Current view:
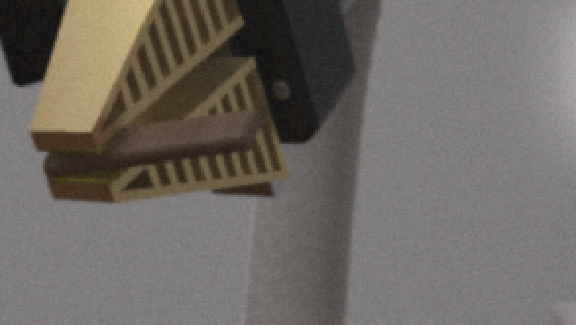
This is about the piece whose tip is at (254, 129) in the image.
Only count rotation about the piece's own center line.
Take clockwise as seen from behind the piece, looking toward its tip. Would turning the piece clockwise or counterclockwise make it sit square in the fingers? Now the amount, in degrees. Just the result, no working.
counterclockwise, 9°
